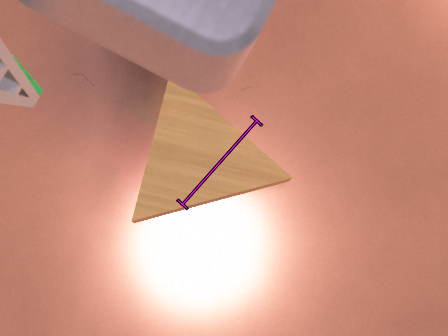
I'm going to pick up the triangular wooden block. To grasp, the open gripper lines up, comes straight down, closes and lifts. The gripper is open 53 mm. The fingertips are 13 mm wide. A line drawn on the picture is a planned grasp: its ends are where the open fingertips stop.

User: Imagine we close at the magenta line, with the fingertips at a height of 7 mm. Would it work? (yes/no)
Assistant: no
